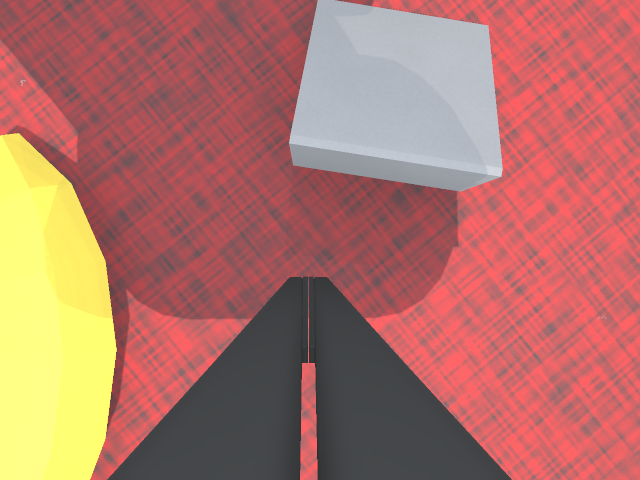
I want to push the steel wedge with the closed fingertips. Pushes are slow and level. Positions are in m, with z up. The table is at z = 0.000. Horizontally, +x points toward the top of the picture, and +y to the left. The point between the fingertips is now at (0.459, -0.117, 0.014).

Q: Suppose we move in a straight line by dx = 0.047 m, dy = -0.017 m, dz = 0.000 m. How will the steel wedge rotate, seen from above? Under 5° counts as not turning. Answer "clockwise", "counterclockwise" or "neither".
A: clockwise
